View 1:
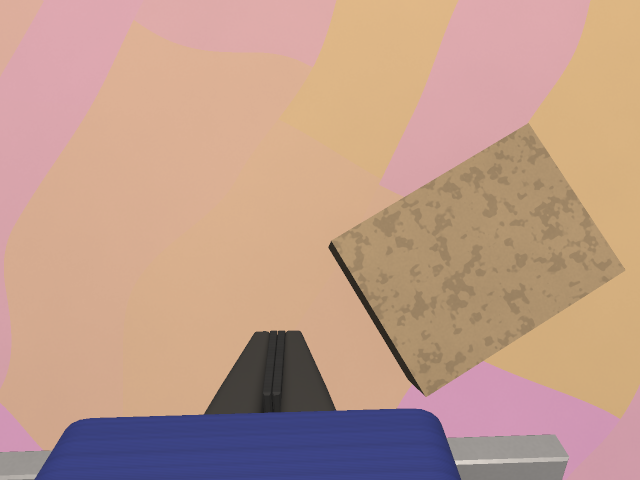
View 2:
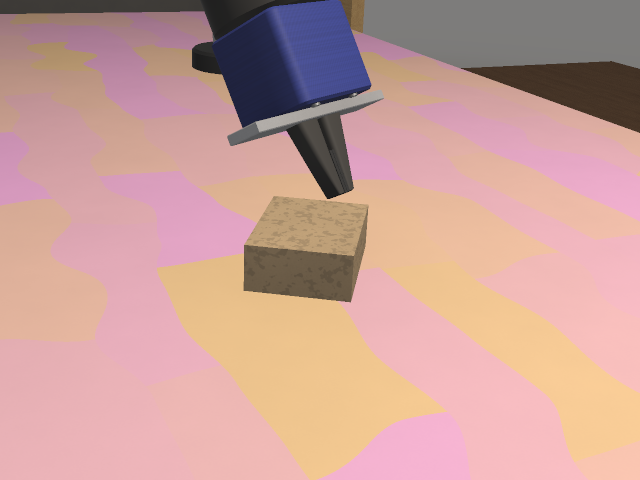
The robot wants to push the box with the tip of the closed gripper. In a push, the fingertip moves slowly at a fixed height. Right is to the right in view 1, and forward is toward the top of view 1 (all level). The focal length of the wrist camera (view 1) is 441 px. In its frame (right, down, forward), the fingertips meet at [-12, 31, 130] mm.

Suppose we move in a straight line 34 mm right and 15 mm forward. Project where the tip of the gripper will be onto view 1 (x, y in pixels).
[393, 294]

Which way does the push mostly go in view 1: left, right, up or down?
right

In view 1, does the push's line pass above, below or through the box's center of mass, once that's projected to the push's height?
Through it

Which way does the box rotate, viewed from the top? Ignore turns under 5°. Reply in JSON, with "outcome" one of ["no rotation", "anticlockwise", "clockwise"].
{"outcome": "no rotation"}

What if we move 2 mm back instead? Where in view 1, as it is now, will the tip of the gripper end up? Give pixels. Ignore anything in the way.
[278, 351]

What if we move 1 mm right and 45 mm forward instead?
[282, 194]
